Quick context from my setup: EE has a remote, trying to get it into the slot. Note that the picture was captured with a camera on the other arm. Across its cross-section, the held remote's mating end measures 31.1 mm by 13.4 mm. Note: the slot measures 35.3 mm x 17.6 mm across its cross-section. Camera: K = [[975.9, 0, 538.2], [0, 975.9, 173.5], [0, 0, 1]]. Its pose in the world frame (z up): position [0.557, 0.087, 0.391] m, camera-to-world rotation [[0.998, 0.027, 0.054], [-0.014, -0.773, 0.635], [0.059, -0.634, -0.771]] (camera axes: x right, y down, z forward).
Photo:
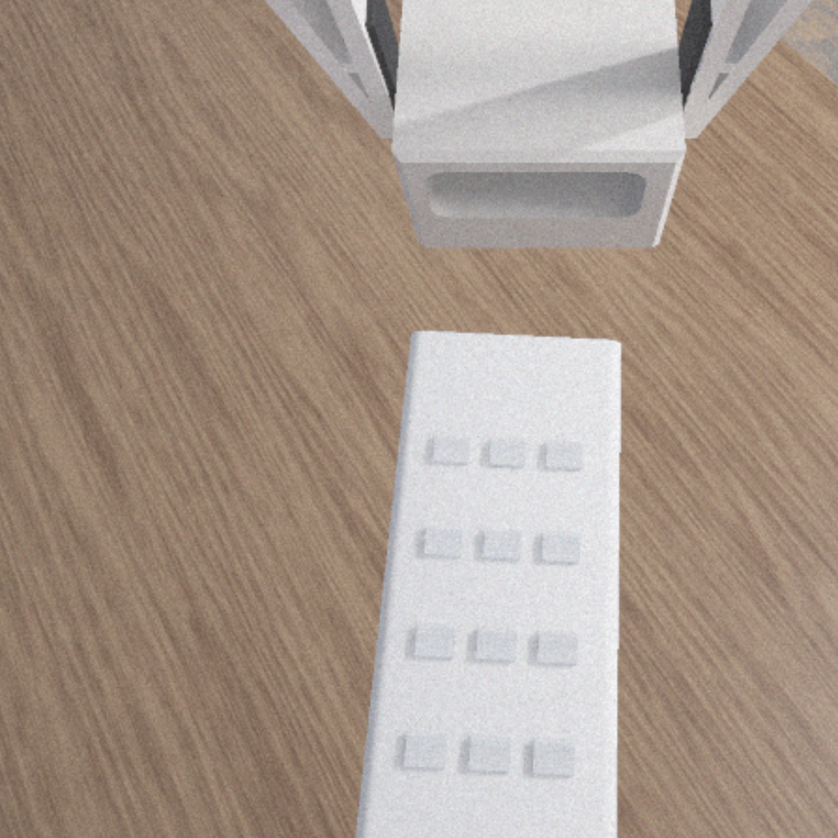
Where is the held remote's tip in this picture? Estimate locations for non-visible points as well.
[516, 348]
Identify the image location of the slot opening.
[535, 196]
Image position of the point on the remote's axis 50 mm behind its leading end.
[493, 723]
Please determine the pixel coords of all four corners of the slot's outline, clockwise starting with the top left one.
[421, 172], [649, 172], [638, 217], [432, 217]
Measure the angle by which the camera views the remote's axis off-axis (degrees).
73°
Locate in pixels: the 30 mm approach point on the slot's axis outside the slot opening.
[535, 377]
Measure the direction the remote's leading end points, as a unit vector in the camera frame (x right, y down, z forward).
[0.05, -0.89, 0.46]
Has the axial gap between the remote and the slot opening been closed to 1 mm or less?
No
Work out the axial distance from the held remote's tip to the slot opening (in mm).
25 mm
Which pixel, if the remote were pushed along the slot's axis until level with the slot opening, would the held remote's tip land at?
[517, 198]
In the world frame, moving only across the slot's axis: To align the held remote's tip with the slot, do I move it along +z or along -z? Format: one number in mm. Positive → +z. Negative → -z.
1
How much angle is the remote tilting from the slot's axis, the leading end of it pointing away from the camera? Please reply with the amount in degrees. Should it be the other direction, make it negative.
1
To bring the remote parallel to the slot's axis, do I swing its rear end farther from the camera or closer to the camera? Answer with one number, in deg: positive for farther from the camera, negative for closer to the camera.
1
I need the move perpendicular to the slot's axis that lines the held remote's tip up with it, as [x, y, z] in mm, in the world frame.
[2.9, -0.2, 1.0]
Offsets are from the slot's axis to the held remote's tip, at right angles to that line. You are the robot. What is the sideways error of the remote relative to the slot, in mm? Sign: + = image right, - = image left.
-3 mm
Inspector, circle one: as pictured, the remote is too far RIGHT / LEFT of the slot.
Left
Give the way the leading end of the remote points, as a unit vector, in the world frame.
[0.05, 0.98, 0.22]
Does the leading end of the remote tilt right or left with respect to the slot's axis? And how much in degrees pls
Right, 3°
